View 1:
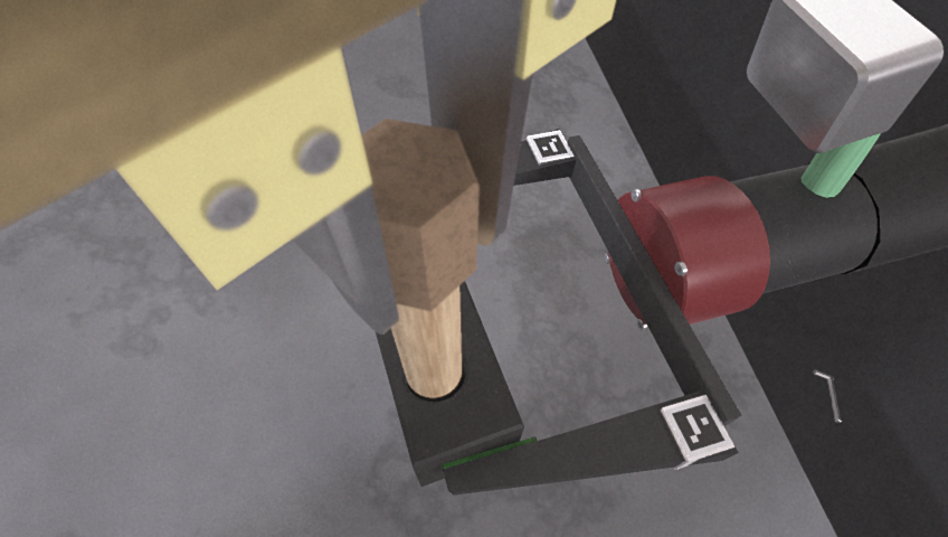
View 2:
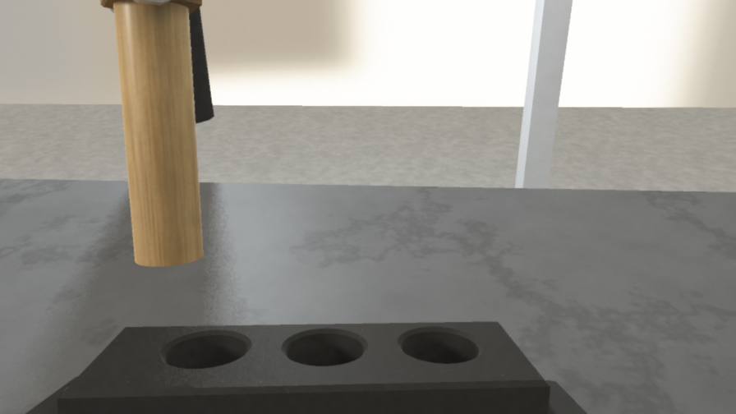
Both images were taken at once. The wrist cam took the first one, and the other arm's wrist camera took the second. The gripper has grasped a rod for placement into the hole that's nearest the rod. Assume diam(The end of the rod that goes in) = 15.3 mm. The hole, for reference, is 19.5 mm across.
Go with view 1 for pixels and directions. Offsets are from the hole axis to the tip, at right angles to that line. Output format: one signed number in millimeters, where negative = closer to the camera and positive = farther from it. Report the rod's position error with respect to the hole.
-8.3
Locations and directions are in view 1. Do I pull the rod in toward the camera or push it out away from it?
Push it out away from the camera, 8.3 mm.
